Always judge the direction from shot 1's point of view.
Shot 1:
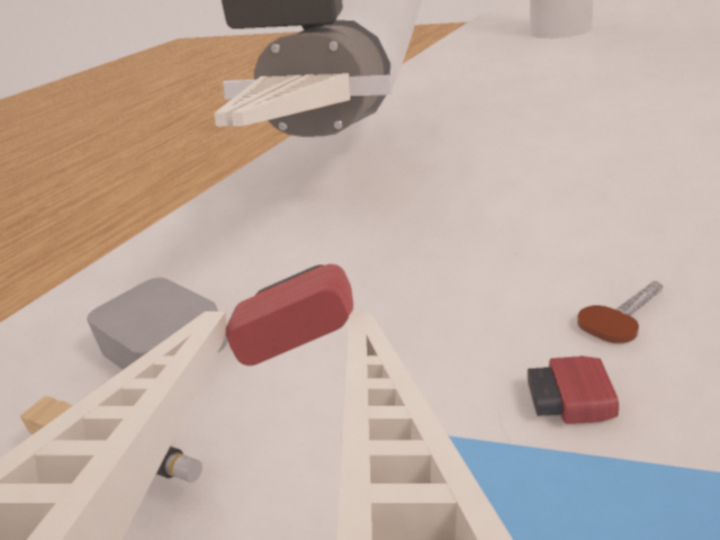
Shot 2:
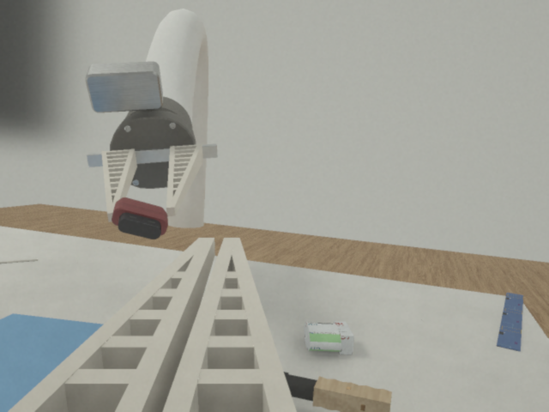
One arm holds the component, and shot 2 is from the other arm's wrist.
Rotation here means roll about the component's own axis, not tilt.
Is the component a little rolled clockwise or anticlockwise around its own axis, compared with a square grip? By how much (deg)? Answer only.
23.6° anticlockwise
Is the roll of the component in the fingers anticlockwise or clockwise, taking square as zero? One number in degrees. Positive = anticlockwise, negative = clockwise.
23.6
